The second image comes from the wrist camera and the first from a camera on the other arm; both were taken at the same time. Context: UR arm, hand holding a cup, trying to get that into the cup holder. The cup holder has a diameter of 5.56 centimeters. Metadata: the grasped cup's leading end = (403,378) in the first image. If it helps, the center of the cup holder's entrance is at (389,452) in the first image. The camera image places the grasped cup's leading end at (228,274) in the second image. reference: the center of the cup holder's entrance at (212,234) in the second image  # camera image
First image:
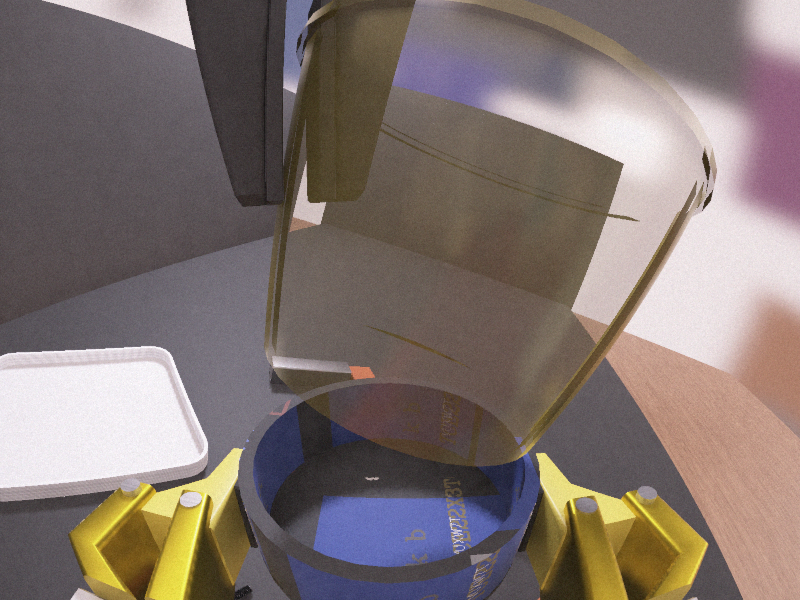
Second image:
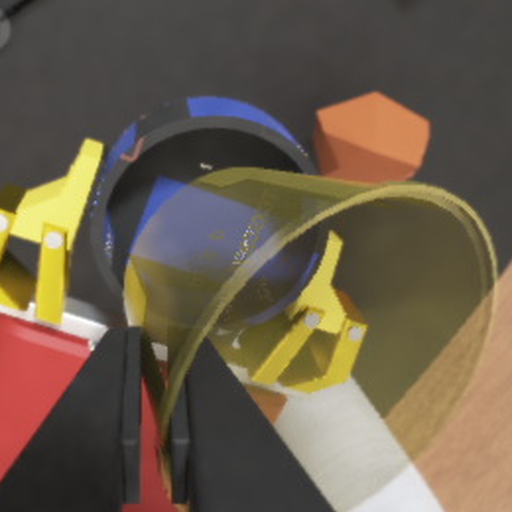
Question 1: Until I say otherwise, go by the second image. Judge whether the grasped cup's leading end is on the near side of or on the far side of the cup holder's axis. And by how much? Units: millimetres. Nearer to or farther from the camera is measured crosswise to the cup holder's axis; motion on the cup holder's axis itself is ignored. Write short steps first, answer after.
The second image: leading end at (228,274), cup holder at (212,234)
The first image: leading end at (403,378), cup holder at (389,452)
Let g be the gap along the axis, d the offset away from the second image's camera, and s the offset to the right in the second image
s ≈ 1.6 mm
In the second image it looks 9.7 mm out along the axis: 0.43 g + 0.9 d - 0.01 s = 9.7
In the first image it looks 13.3 mm out along the axis: 0.75 g - 0.55 d + 0.37 s = 13.3
Solving: g = 18.4 mm, d = 2.0 mm
Answer: far side, 2.0 mm
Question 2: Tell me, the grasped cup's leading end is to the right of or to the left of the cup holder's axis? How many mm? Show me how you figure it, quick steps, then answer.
Leading end at (228,274), cup holder at (212,234)
Gap along the axis ≈ 18.5 mm
Pushed straight in, it lands at (219,239)
Its miss has a component of 6.1 px right
Scale that way ≈ 3.93 px/mm
Offset = 6.1 / 3.93 = 1.6 mm
Answer: right, 1.6 mm
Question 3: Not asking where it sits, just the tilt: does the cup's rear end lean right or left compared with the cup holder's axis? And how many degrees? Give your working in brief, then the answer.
Leading end at (228,274)
30 mm back along its center line: (301,339)
If it were straight, that would be at (245,350)
The difference has a component of 57.5 px right
At about 5.28 px/mm, that's 57.5 / 5.28 = 10.9 mm
Its rear end leans asin(10.9 / 30) = 21° that way, so its leading end points left
Answer: right, 21°
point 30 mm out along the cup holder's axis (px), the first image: (391,316)
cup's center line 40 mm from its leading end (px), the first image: (487,165)
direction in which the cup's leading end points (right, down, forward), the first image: [-0.35, 0.92, 0.15]
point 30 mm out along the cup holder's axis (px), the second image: (225,293)
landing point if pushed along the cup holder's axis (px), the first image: (401,455)
